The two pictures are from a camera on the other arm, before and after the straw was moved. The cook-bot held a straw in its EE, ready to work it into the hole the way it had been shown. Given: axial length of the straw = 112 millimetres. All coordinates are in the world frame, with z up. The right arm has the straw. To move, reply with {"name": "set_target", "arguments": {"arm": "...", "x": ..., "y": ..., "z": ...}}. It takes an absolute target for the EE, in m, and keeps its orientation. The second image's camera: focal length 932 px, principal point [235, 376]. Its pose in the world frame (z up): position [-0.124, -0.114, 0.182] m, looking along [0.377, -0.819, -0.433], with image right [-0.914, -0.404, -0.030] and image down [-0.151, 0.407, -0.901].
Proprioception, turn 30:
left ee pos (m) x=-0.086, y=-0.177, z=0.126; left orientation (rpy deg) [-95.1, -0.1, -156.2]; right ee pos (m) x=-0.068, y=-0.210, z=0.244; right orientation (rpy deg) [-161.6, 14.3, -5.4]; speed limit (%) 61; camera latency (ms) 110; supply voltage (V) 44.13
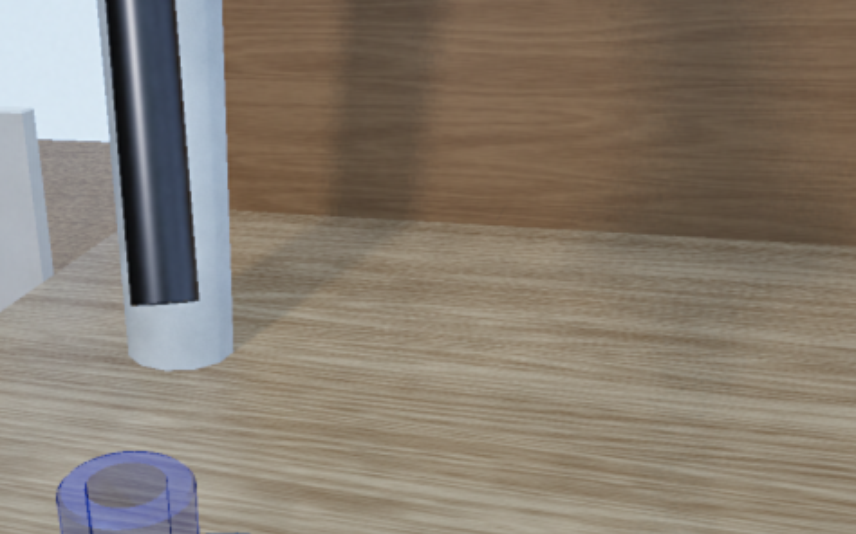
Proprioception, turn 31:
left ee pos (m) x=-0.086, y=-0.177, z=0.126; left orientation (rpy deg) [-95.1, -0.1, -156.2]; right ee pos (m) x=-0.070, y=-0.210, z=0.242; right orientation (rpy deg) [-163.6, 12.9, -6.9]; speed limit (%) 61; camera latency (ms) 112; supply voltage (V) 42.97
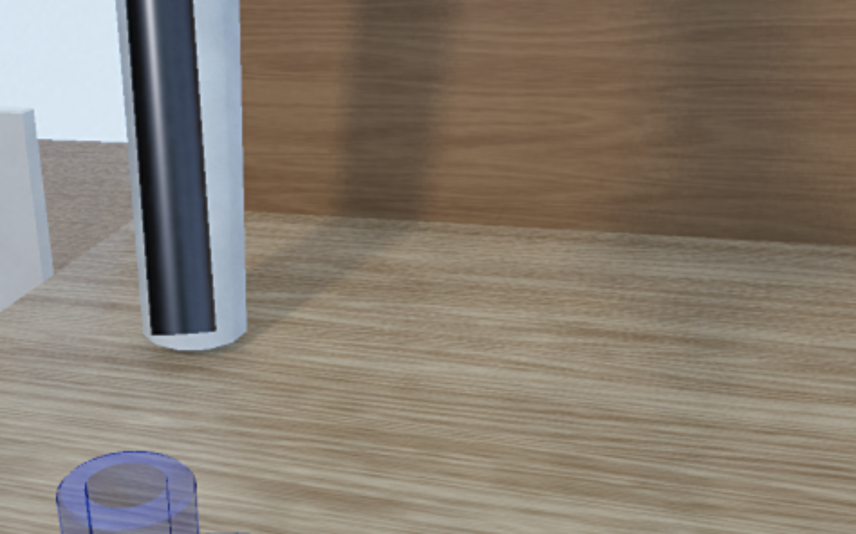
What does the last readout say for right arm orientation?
[-163.6, 12.9, -6.9]

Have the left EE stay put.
{"name": "set_target", "arguments": {"arm": "left", "x": -0.086, "y": -0.177, "z": 0.126}}
